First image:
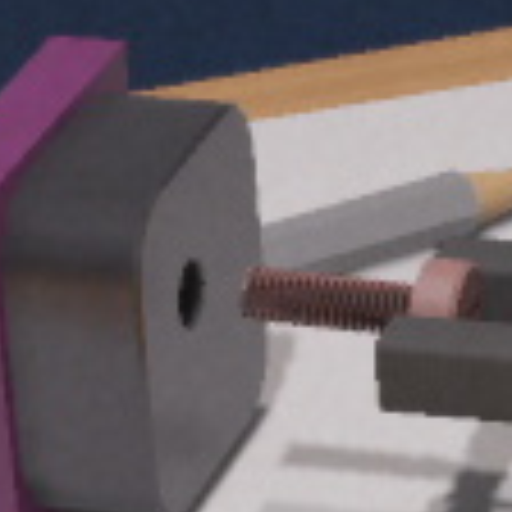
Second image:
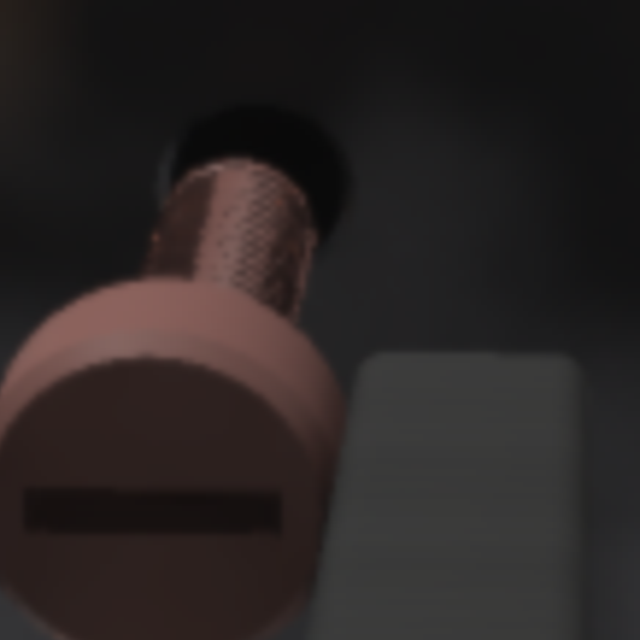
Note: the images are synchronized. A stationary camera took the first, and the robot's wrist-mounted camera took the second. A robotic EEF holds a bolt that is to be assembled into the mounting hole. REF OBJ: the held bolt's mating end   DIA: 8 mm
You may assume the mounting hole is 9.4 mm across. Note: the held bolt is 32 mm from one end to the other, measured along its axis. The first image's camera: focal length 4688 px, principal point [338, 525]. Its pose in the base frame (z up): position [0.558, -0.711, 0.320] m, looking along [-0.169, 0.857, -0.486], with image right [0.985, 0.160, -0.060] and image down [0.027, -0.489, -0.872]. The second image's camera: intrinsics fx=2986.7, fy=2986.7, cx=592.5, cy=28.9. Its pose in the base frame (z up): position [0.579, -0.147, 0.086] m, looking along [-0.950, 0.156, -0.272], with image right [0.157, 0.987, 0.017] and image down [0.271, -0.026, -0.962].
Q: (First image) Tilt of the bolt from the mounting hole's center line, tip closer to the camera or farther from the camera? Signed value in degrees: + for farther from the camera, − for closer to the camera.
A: -1

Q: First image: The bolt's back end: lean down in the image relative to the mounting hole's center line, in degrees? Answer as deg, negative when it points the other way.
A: 1

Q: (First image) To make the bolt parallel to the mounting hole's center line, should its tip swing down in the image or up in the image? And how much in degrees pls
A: 1° down
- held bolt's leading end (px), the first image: [249, 292]
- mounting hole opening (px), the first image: [191, 292]
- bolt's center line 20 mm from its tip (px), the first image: [387, 307]
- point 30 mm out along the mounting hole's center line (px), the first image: [397, 311]
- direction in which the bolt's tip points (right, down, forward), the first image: [-0.95, -0.12, 0.29]
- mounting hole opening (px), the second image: [256, 192]
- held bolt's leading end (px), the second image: [238, 231]
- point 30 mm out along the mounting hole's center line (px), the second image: [184, 415]
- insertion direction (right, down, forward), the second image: [-0.01, -0.27, 0.96]
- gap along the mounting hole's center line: 9 mm
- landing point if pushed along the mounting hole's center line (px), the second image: [255, 177]
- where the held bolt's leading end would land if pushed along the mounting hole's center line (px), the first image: [191, 287]
